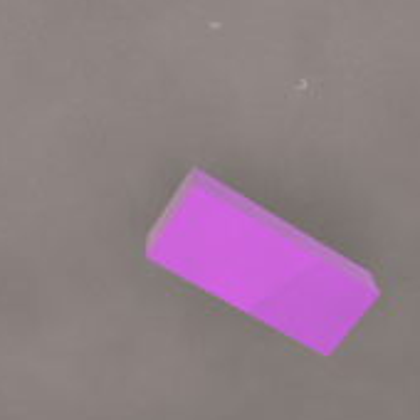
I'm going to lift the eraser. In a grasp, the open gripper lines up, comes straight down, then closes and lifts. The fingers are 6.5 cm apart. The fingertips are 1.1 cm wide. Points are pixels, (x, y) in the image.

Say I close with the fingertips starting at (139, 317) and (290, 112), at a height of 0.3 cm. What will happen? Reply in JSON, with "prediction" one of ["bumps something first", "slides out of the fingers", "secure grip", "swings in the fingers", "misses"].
{"prediction": "secure grip"}
